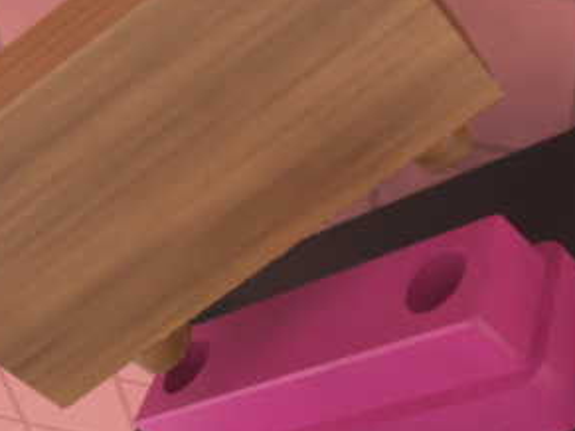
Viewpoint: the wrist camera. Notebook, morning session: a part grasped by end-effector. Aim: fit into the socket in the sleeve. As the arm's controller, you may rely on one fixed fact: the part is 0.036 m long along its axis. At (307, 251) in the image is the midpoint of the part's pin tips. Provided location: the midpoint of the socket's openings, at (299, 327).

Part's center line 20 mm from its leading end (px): (185, 135)
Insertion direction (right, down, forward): [0.63, 0.66, 0.41]
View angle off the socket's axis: 62°
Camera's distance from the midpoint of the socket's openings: 11.7 cm
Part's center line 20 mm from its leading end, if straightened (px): (173, 133)
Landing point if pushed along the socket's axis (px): (323, 265)
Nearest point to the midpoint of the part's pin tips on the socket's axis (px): (282, 313)
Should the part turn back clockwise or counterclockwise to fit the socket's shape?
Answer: clockwise
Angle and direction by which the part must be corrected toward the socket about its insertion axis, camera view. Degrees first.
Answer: 29° clockwise
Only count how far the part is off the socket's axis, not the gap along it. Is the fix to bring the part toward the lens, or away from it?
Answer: Toward the lens, 5 mm.
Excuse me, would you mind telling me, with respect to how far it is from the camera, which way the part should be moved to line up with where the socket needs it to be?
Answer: Nearer the camera
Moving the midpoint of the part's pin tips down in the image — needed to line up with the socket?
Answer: Yes
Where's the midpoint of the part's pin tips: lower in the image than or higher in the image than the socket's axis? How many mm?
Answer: 7 mm higher
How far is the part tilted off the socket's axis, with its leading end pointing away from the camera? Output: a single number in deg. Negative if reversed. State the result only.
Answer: 8
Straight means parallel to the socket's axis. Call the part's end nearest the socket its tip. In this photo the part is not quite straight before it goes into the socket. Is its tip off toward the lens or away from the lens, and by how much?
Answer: Away from the lens, 8°
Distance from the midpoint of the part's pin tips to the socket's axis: 8 mm
